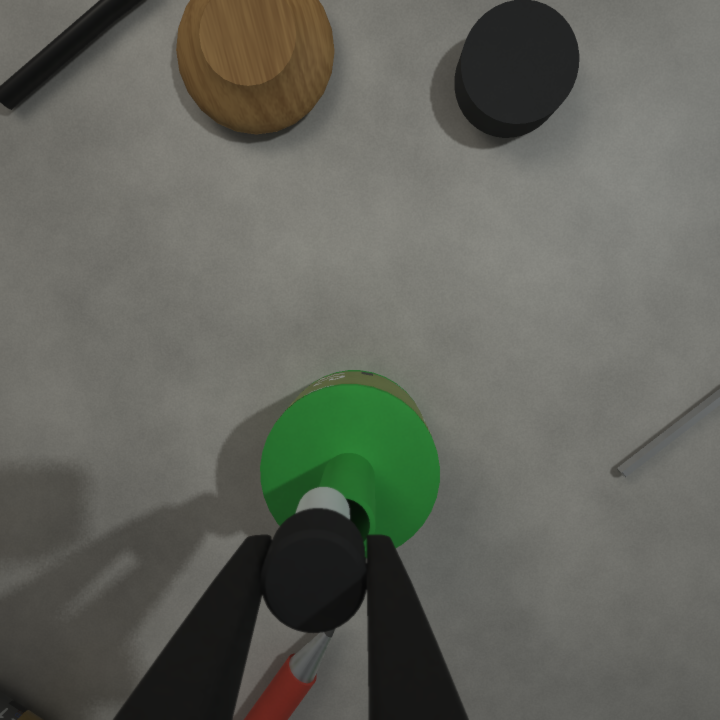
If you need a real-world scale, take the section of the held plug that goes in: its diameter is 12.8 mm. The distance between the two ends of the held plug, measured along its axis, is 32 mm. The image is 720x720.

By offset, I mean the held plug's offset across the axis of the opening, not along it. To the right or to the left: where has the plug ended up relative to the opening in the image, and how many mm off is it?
To the left, 5 mm
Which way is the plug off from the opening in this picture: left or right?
left
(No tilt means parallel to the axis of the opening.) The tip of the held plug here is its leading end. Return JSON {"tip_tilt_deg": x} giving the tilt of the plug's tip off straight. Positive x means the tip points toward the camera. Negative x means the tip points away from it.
{"tip_tilt_deg": -3}
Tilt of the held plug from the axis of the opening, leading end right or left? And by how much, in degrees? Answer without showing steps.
left, 3°
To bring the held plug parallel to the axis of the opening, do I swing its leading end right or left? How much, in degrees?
right, 3°
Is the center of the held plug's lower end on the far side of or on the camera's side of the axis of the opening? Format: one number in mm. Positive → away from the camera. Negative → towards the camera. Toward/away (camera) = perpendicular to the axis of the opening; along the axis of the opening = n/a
-3
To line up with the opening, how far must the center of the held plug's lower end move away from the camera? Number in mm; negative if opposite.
3
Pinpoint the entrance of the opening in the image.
[342, 524]
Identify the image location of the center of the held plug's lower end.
[323, 512]
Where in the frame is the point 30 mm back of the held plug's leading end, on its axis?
[314, 579]
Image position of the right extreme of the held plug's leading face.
[349, 517]
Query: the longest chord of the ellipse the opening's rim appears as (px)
56 px
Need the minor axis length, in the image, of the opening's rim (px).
53 px
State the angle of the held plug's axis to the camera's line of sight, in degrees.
21°
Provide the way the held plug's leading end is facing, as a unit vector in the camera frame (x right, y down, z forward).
[-0.03, -0.06, 1.00]
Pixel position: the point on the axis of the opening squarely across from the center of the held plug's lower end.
[341, 529]
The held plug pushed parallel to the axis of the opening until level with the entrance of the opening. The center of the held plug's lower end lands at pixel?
[324, 508]
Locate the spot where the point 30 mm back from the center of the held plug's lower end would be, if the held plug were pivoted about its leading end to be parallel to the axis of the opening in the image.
[304, 587]
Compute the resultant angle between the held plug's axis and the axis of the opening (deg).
4°
